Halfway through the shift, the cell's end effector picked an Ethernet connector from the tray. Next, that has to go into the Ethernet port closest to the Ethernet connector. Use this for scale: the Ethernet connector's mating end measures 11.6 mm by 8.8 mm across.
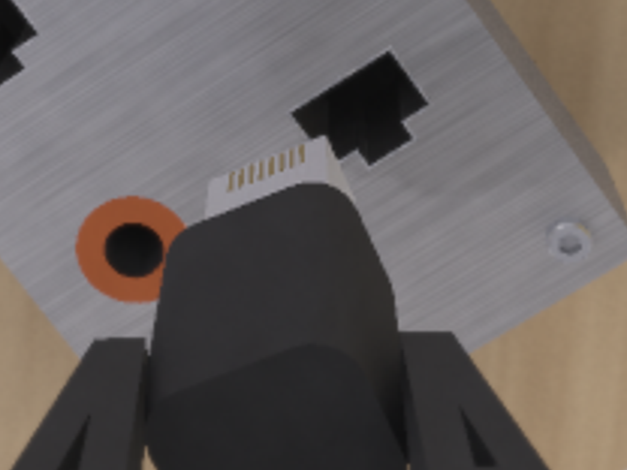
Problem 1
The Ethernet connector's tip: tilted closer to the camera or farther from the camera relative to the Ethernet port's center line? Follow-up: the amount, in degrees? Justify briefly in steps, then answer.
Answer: If it were straight, the Ethernet connector would be seen about 28° from end-on
It's seen about 28° from end-on
Its rear end leans 28 - 28 = 0°
Final answer: 0°
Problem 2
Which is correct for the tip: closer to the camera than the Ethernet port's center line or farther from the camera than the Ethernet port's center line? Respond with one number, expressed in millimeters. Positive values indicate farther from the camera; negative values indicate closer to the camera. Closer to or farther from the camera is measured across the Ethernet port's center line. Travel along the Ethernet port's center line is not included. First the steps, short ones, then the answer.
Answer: Tip at [281, 187], Ethernet port at [359, 108]
Gap along the axis ≈ 11.6 mm
Pushed straight in, it lands at [283, 129]
Its miss has a component of 20.7 px farther from the camera
Scale that way ≈ 9.31 px/mm
Offset = 20.7 / 9.31 = 2.2 mm
Final answer: 2.2
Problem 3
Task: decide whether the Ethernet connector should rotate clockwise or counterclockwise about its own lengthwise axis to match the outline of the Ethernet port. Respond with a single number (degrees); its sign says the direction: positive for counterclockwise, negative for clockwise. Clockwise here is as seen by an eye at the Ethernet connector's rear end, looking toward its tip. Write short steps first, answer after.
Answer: Across its tip, its midline runs from [224, 209] to [339, 164]
Matched to the Ethernet port, that would run from [230, 219] to [333, 154]
So it's rolled about 11° clockwise
Final answer: 11
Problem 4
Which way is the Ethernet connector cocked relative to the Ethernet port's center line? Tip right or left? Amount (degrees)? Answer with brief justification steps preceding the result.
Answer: Tip at [281, 187]
30 mm back along its center line: [277, 395]
If it were straight, that would be at [272, 398]
The difference has a component of 5.0 px right
At about 14.13 px/mm, that's 5.0 / 14.13 = 0.4 mm
Its rear end leans asin(0.4 / 30) = 1° that way, so its tip points left
Final answer: Left, 1°
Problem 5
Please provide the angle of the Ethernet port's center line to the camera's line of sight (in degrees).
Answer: 25°
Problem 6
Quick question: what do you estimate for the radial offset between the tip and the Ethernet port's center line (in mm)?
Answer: 7.9 mm
